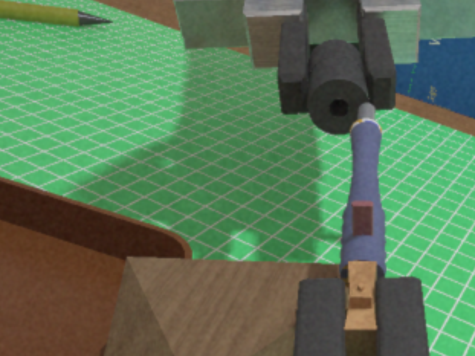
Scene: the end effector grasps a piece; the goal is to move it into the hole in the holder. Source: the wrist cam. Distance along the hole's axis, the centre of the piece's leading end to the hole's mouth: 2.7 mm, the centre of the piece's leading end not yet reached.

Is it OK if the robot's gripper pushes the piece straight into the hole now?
Not yet. Tilt the piece's tail end 5° to the right and 3° away from the viewer, pivoting on its tip. Shift the piece 0.7 cm to the left. Then guide it straight in.
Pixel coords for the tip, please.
[366, 110]
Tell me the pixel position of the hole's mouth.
[338, 108]
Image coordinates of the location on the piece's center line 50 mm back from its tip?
[363, 234]
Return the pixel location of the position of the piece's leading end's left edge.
[357, 111]
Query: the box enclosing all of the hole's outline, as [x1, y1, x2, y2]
[329, 99, 348, 117]
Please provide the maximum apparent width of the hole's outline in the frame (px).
20 px
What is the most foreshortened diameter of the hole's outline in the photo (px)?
18 px
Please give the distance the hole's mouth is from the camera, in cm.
15.3 cm
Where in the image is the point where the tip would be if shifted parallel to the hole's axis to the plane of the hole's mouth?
[365, 105]
